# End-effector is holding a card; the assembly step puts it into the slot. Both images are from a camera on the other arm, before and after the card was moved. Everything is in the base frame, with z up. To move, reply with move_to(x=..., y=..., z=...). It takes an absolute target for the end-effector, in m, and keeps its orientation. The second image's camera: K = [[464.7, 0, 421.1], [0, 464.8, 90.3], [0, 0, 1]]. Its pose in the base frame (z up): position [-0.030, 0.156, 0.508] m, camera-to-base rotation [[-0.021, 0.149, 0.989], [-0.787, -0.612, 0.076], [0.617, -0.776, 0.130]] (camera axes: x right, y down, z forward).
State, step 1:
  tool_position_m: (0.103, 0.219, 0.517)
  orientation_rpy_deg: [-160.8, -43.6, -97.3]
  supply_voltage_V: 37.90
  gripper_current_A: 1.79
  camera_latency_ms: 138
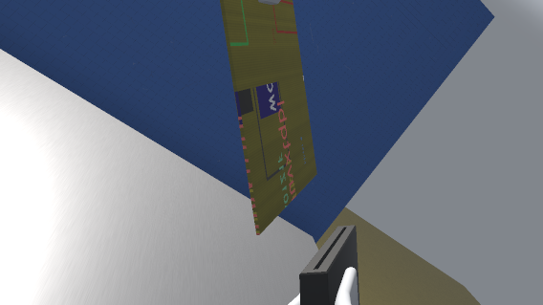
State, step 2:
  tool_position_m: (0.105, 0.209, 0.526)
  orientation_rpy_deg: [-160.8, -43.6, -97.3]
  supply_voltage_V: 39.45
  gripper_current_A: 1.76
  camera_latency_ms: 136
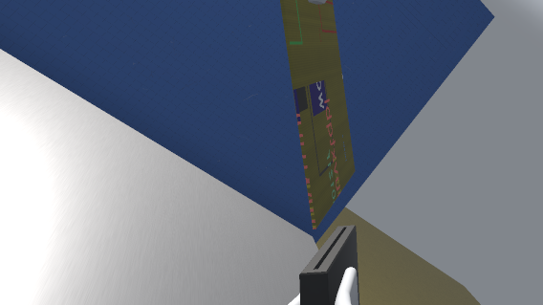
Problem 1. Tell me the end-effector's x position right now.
0.105 m
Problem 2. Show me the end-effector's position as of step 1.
(0.103, 0.219, 0.517)
